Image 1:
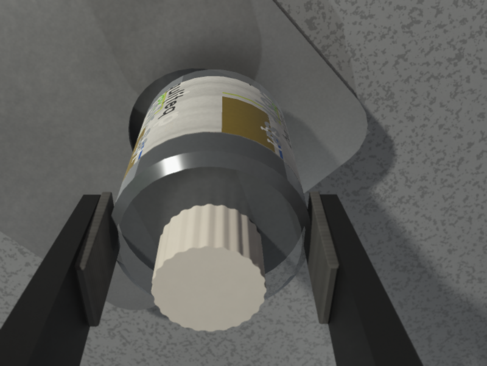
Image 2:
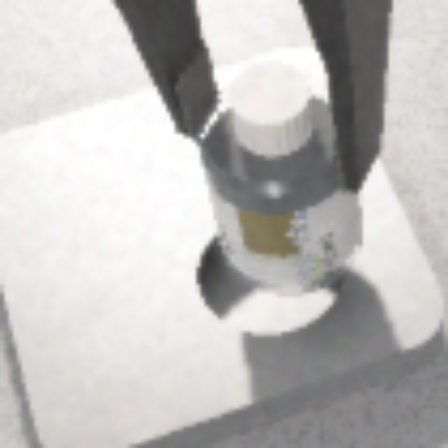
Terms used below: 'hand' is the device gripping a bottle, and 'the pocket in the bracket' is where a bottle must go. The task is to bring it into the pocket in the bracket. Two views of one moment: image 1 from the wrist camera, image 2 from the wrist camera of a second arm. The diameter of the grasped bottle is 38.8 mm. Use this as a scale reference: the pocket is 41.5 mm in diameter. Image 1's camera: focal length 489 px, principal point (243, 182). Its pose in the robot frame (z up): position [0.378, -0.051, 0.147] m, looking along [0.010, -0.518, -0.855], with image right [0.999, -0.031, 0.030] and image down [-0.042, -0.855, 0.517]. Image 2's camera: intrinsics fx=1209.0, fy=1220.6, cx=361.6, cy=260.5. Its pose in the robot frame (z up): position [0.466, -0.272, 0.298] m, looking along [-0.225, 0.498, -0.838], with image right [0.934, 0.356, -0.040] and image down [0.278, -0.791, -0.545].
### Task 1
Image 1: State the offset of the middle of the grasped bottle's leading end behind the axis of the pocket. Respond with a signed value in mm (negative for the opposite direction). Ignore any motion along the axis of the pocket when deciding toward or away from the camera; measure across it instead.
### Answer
-6
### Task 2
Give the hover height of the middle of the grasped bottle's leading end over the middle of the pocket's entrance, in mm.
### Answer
11
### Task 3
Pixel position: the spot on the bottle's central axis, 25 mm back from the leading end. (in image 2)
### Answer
(283, 183)
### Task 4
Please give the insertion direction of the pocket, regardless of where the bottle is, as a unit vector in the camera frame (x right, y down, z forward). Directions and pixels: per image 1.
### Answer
[-0.03, -0.52, 0.86]
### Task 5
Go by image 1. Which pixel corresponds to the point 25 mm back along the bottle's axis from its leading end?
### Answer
(213, 183)
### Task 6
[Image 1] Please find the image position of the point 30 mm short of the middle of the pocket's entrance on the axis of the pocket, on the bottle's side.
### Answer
(192, 189)
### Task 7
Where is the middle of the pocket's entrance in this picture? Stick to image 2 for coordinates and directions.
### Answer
(270, 269)
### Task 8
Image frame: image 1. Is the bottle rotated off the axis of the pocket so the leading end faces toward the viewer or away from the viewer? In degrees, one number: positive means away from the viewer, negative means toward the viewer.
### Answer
0.0
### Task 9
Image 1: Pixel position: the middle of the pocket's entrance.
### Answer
(198, 136)
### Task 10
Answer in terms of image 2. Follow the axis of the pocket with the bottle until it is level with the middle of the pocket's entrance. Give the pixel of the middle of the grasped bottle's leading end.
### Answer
(295, 260)
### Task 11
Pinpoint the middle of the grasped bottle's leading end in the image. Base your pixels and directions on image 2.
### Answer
(292, 238)
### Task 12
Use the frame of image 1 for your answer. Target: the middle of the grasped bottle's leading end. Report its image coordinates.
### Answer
(215, 136)
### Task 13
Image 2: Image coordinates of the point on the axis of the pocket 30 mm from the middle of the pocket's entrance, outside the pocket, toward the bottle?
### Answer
(258, 206)
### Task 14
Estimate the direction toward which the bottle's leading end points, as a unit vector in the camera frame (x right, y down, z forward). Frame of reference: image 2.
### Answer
[0.04, 0.54, 0.84]
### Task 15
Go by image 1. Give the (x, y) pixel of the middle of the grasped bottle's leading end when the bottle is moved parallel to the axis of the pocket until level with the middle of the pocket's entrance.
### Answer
(216, 119)
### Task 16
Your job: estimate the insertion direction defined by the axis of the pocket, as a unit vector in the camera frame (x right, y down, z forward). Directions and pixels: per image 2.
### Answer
[0.04, 0.54, 0.84]
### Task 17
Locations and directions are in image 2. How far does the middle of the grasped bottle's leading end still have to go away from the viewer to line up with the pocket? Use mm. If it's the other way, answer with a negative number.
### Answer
-1
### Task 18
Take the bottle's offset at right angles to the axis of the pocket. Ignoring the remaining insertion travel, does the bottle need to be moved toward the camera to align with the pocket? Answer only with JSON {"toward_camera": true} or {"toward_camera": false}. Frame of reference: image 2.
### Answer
{"toward_camera": true}
